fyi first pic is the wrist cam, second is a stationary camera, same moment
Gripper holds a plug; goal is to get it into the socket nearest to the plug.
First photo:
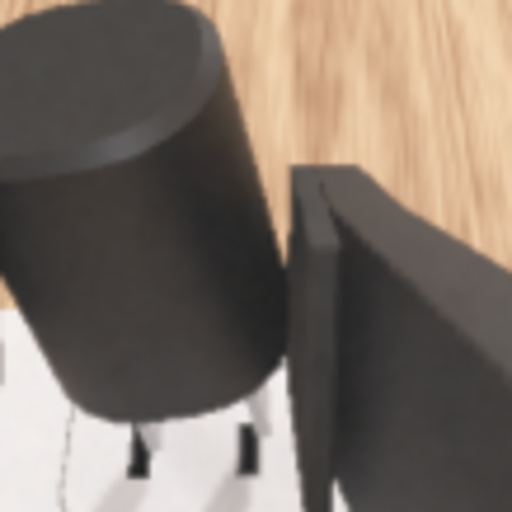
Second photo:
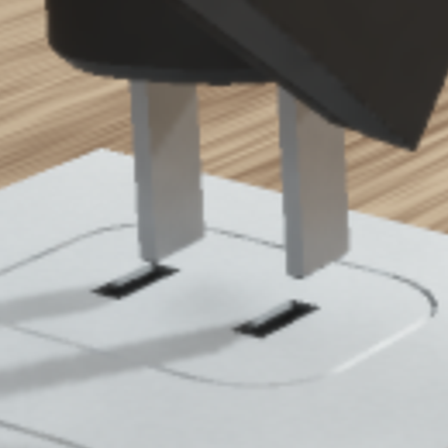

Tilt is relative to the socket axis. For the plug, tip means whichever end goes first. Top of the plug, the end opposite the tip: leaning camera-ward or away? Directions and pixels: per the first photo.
Away
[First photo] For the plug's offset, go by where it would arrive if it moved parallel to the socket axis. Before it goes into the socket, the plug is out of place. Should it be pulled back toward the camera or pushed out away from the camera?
Pulled back
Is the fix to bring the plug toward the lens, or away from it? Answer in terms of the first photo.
Toward the lens, 1.1 mm.
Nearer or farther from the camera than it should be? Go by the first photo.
farther
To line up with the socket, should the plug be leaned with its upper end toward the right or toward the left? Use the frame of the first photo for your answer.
Its upper end should be leaned toward the right.
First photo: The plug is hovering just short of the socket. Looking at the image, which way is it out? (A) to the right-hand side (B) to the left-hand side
A
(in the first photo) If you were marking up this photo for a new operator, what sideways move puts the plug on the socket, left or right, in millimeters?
Left, 2.5 mm
